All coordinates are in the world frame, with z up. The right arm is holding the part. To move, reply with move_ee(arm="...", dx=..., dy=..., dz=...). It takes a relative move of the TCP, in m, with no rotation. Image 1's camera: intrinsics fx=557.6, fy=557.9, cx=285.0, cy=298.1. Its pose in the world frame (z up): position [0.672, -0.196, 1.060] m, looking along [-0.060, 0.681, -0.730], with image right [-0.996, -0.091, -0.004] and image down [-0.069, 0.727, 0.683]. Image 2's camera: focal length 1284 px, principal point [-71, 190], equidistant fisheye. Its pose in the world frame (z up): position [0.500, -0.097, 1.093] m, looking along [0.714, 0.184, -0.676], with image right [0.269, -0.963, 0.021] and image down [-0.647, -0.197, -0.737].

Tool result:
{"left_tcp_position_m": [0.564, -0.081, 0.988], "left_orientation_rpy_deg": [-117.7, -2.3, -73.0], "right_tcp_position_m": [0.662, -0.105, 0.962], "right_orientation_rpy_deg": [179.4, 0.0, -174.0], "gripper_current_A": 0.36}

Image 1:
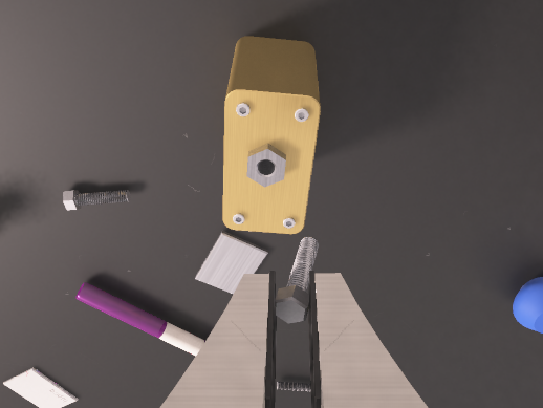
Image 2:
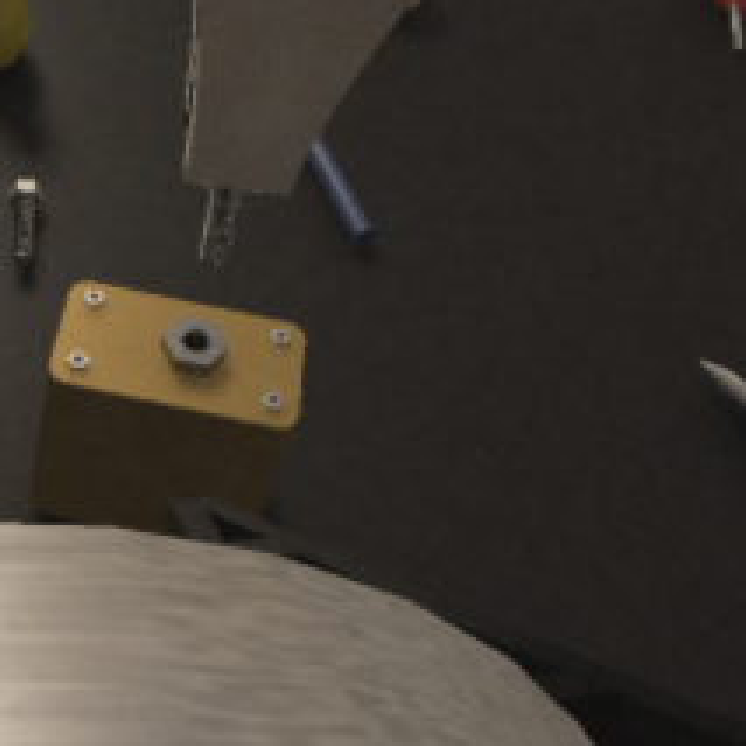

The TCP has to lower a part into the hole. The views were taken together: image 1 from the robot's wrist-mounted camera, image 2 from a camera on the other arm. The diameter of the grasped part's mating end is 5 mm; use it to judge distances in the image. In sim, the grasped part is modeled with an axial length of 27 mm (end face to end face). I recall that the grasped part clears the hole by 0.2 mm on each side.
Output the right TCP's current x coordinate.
0.662

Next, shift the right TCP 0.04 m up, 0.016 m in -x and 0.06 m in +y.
move_ee(arm="right", dx=-0.016, dy=0.060, dz=0.040)

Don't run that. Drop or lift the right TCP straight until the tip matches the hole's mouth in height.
move_ee(arm="right", dx=0.000, dy=0.000, dz=-0.035)
